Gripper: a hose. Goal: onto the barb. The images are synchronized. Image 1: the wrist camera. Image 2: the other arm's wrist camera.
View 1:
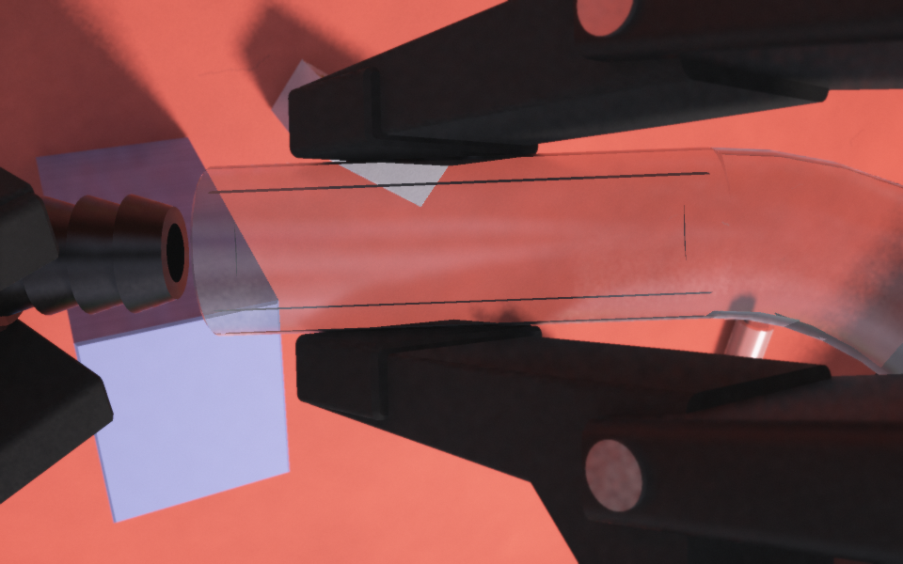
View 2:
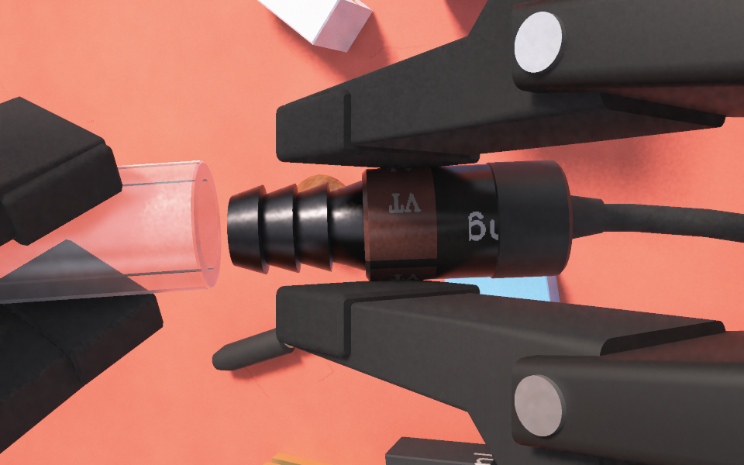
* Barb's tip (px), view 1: (175, 252)
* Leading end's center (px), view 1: (215, 251)
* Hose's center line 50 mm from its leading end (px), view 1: (689, 233)
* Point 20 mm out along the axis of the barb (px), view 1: (368, 248)
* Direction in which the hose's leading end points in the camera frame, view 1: [-1.00, 0.04, 0.01]
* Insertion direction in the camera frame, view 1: [-1.00, 0.02, -0.01]
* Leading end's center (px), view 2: (208, 224)
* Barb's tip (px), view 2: (233, 230)
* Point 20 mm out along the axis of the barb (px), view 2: (88, 236)
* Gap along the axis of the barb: 4 mm
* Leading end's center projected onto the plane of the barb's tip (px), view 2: (235, 223)
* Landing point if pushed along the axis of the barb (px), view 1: (180, 252)
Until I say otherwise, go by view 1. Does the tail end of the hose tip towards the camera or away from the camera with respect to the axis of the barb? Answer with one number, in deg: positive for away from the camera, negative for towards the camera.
-1
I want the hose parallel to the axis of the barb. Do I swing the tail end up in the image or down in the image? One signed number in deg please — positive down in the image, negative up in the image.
1
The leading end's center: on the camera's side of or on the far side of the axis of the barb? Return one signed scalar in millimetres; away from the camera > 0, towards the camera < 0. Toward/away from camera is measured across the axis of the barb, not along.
2
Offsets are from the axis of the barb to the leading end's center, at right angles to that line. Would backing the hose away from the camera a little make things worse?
Yes
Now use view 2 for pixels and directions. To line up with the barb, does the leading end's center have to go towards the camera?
Yes
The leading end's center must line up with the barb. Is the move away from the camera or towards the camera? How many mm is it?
Towards, 1 mm
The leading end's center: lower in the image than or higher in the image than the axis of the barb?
Higher
